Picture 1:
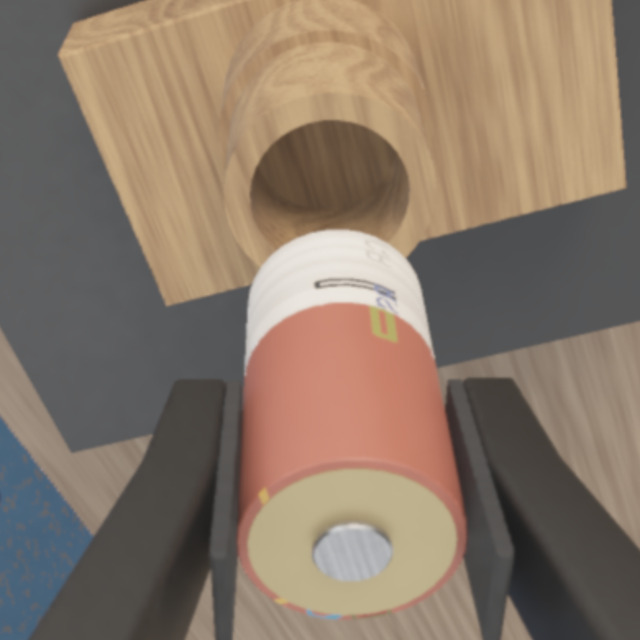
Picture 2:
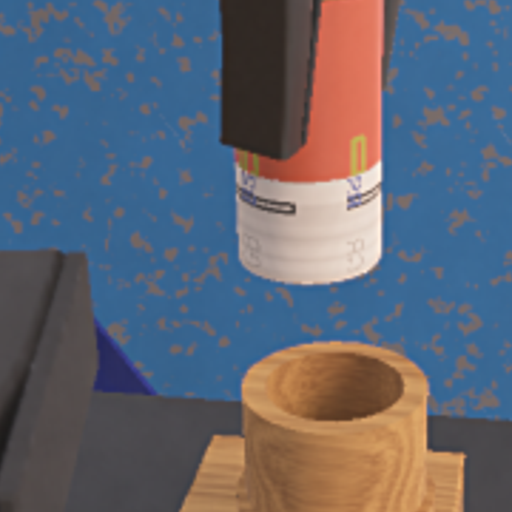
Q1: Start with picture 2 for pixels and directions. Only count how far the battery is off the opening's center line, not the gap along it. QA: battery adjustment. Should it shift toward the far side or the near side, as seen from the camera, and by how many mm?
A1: Near side, 2 mm
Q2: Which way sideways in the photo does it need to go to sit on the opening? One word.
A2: right
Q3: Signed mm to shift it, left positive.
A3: -4 mm
